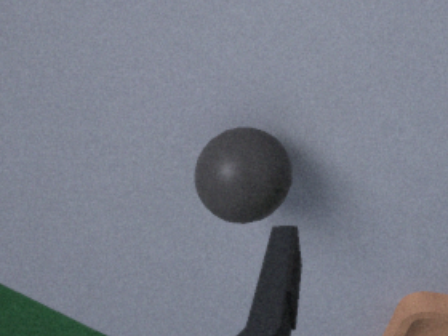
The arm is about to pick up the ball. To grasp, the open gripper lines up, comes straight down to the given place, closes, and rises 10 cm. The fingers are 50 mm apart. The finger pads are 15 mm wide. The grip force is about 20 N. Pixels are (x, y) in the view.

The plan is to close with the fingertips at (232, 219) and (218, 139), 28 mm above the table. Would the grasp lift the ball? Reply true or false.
true
